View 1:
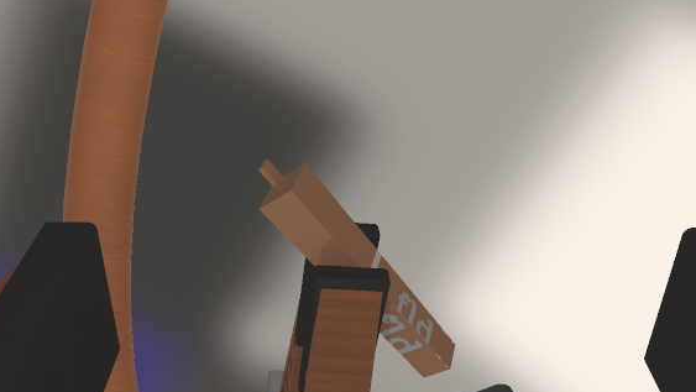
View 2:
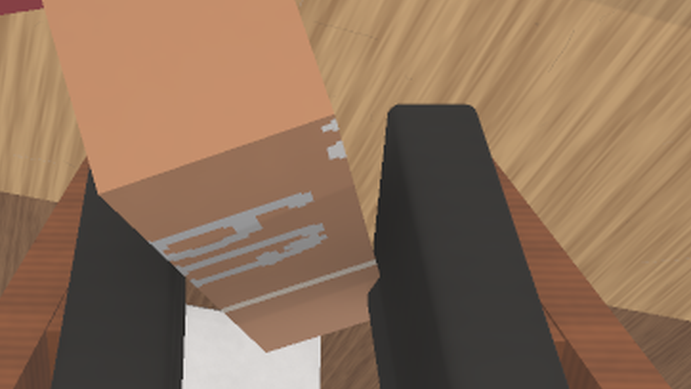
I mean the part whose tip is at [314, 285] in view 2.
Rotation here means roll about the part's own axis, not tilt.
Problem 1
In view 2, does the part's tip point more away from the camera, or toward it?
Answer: Away
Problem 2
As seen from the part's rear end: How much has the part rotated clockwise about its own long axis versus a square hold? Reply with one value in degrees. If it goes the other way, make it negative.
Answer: -18.0
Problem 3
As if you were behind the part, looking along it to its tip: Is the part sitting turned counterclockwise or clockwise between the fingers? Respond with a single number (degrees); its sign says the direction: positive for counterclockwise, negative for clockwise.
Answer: 18.0
